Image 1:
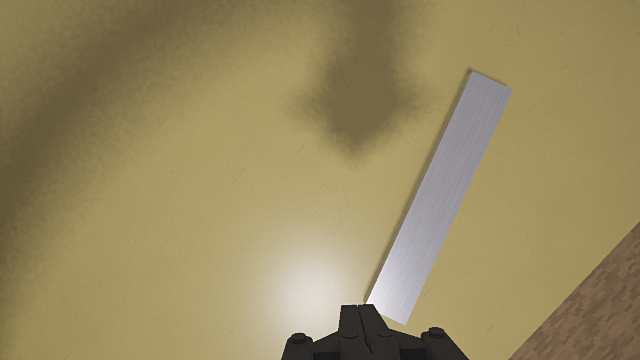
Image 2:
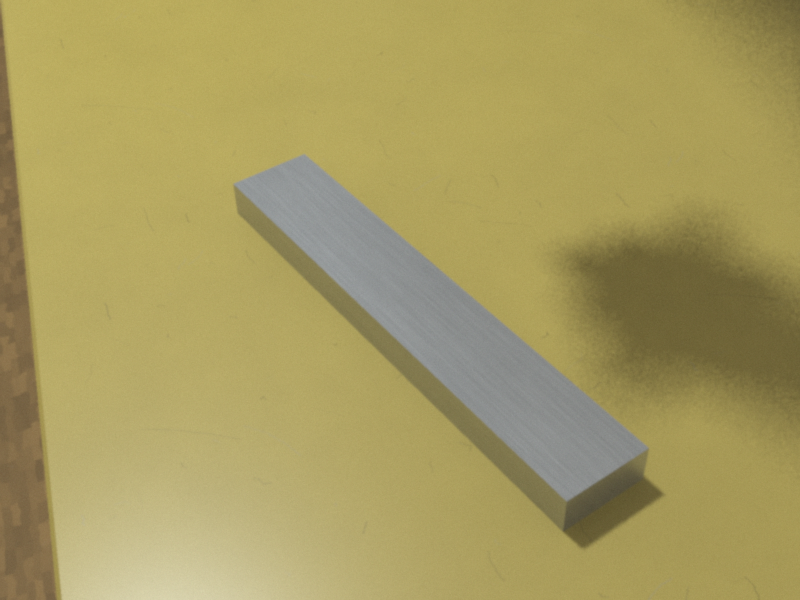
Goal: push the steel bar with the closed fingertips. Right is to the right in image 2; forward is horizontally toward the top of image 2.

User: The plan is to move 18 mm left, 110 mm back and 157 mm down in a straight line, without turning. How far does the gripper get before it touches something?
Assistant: All the way
